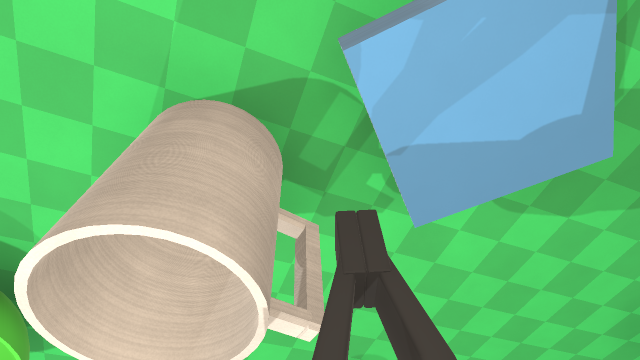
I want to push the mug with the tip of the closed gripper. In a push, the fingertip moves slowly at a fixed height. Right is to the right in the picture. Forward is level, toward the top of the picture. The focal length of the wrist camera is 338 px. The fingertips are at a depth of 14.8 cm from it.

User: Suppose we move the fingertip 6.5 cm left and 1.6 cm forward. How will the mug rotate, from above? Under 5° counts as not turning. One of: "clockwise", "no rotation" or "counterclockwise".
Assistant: counterclockwise

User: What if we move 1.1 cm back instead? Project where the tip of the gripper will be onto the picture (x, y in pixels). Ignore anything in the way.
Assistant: [353, 247]

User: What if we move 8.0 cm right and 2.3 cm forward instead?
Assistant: [551, 181]

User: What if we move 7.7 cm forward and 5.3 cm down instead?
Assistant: [348, 20]

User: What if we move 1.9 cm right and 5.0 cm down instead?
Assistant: [375, 169]

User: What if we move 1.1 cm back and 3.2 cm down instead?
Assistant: [345, 204]

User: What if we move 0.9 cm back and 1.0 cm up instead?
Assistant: [356, 260]

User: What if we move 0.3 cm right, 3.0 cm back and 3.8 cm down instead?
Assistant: [347, 224]

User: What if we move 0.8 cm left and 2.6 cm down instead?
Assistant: [332, 195]
